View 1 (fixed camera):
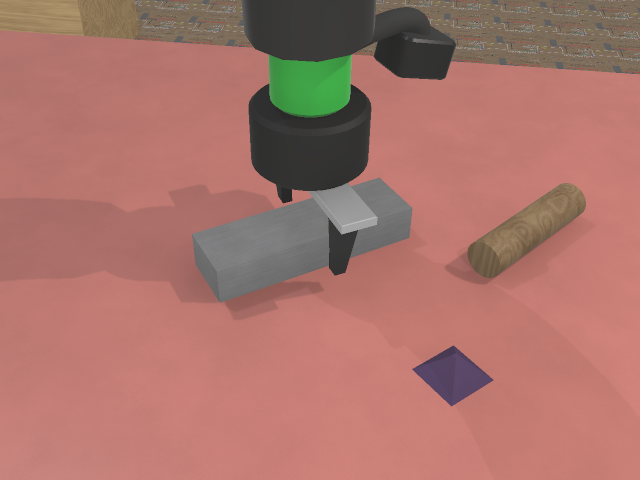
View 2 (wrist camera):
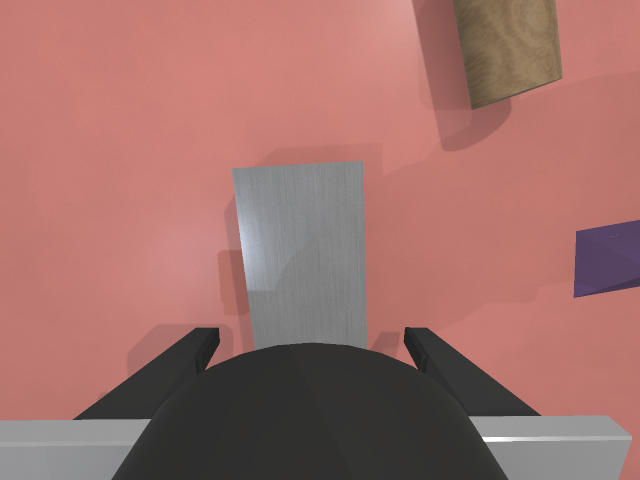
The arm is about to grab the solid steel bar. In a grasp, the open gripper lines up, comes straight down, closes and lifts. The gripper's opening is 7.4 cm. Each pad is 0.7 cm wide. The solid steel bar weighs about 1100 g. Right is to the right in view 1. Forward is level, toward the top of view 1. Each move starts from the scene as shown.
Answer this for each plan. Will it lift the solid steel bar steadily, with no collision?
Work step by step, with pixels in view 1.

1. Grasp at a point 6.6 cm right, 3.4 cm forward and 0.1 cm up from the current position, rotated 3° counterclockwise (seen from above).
Open fingertips: (378, 175) and (436, 231)
Their height above the table: 1.5 cm
Way in: clear.
Between the pads: nothing. They close 0.4 cm to the side of it.
Answer: No

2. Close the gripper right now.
Open fingertips: (287, 202) and (333, 266)
Their height above the table: 1.4 cm
Way in: clear.
The fingers overlap it by 1.1 cm from their tips.
Width at the pads: 4.1 cm
Once gripped, the pads press on it head-on.
Weight: about 1100 g
Center of mass: (305, 235), 0.3 cm horizontally from the middle of where it's gripped
The pads can hold that.
Answer: Yes
